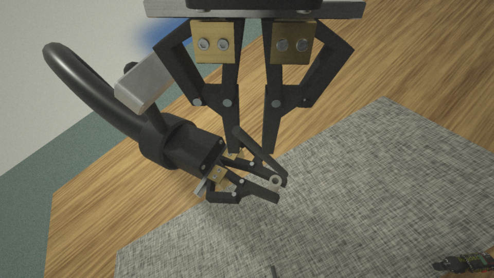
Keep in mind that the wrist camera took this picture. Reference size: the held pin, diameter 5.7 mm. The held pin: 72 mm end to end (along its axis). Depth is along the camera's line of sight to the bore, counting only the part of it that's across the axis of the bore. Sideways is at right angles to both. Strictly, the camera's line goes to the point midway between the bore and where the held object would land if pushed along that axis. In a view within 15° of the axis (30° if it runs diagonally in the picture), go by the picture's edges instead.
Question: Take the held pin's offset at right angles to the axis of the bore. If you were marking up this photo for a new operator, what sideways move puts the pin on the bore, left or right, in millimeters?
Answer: Left, 5.6 mm
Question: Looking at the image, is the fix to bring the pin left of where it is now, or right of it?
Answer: The fix is to bring it left.
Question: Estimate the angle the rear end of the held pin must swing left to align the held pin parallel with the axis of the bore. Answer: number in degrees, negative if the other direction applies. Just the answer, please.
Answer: -28
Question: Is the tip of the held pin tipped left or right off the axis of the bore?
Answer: Right
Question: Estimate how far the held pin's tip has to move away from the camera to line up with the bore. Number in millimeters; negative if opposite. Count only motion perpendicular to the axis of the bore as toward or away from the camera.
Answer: 1.6
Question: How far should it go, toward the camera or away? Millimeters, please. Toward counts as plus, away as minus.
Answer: -1.6 mm
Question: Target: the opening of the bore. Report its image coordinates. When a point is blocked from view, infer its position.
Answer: [275, 180]
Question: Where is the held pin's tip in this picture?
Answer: [285, 174]
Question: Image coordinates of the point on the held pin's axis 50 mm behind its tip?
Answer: [255, 147]
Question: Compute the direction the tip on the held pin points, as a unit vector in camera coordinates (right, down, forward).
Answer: [0.50, 0.46, 0.73]
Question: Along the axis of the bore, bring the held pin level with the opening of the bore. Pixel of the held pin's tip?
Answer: [280, 184]
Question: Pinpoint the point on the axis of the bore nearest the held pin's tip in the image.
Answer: [279, 170]
